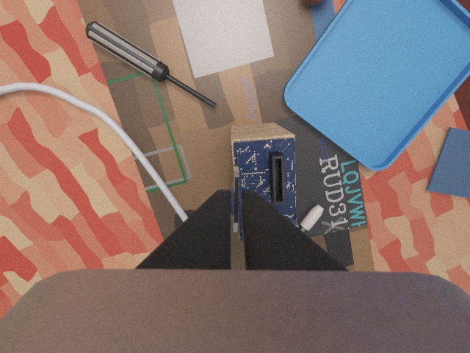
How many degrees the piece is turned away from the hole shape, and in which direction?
5.3° clockwise
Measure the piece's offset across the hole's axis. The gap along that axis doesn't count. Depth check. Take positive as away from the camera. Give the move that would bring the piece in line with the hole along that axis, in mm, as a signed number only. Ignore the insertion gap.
+9
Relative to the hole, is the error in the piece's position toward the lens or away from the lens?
Toward the lens
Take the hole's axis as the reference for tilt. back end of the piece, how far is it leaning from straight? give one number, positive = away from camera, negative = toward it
-3.1°
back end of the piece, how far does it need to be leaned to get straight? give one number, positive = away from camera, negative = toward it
+3.1°
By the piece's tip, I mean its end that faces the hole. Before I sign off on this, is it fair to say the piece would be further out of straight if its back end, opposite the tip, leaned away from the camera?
No
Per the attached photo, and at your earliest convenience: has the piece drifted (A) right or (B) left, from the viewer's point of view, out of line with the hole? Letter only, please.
B
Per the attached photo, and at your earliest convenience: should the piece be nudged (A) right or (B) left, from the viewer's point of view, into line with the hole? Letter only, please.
A
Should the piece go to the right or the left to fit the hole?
It should go to the right.
